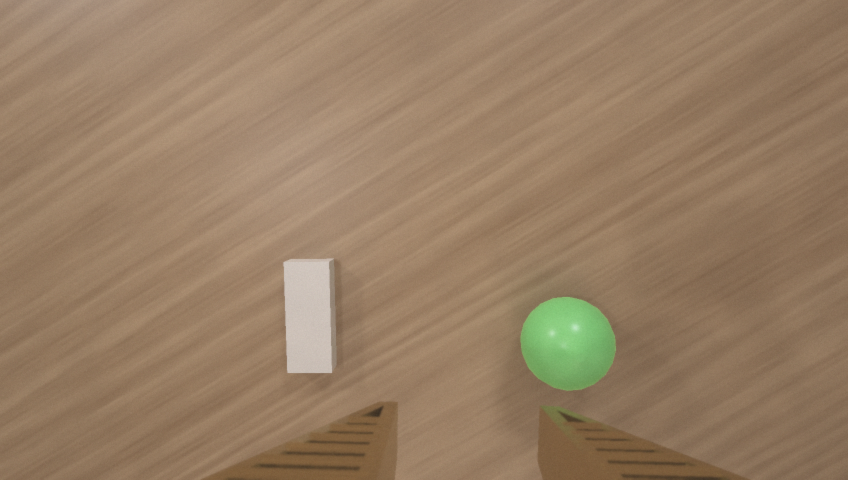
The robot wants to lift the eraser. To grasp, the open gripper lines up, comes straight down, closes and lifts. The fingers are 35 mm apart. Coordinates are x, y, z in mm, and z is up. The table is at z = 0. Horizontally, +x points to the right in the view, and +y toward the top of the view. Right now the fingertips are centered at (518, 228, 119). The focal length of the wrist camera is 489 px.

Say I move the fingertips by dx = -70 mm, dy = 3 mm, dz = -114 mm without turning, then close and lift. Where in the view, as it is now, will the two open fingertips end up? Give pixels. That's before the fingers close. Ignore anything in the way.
(268, 311) and (340, 313)

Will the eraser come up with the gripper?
Yes.
